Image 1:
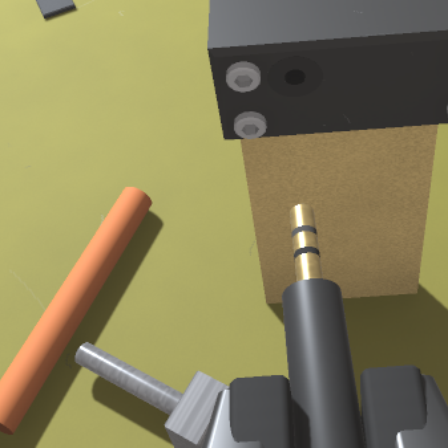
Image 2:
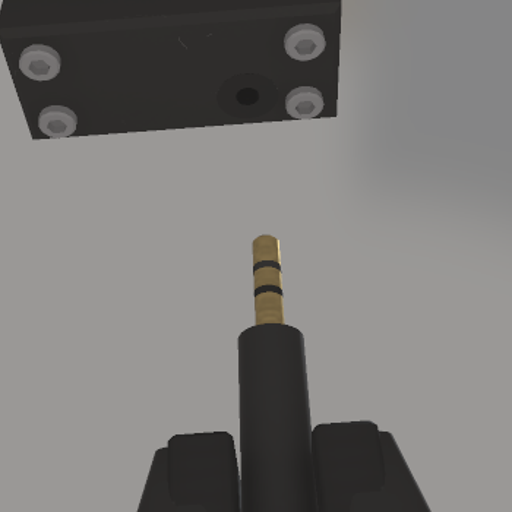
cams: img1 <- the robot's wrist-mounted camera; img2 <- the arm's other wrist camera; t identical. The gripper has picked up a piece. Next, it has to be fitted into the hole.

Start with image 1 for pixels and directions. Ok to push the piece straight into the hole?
Not yet. Tilt the piece's tail end 2.1 degrees to the left, pivoting on its leading end. Shift the piece 0.6 mm to the right. Then slide it straight in.
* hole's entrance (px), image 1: (295, 77)
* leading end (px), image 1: (301, 208)
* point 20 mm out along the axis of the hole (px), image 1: (302, 168)
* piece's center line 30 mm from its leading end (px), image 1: (326, 419)
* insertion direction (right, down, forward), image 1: [-0.04, -0.68, 0.73]
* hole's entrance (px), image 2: (247, 96)
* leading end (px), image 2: (265, 239)
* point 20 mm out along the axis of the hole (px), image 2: (256, 196)
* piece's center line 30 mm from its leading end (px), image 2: (278, 482)
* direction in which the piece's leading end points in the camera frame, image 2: [-0.01, -0.71, 0.71]
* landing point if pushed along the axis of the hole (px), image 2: (251, 95)
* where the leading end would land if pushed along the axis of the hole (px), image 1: (291, 78)
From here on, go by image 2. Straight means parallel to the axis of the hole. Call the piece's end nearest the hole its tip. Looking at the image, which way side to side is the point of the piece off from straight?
Right
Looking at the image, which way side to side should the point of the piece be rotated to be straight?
Left
